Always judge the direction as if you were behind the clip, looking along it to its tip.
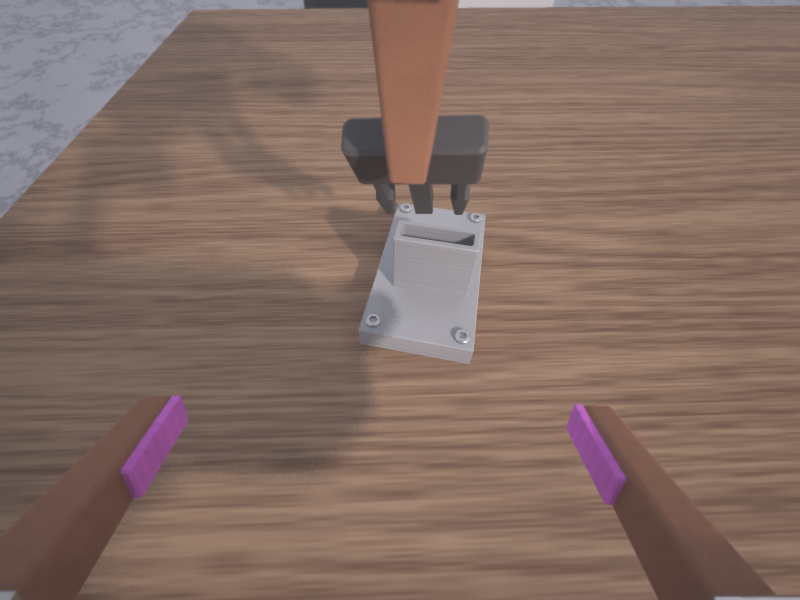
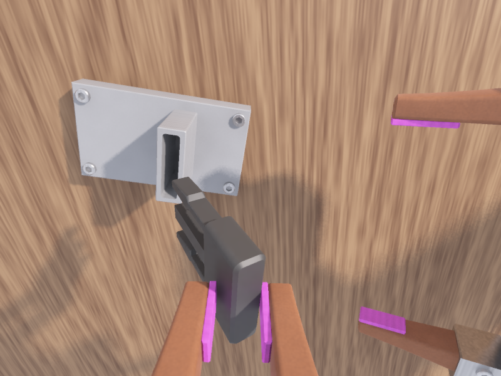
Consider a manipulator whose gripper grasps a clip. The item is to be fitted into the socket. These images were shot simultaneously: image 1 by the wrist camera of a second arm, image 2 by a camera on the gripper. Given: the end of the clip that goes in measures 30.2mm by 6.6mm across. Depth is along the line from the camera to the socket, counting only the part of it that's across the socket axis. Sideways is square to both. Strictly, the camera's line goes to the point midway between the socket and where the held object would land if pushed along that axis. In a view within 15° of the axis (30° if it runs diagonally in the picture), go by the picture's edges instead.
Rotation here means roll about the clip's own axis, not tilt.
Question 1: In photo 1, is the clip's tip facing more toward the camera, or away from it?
Away
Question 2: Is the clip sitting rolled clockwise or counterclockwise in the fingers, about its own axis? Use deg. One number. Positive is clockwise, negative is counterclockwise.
2
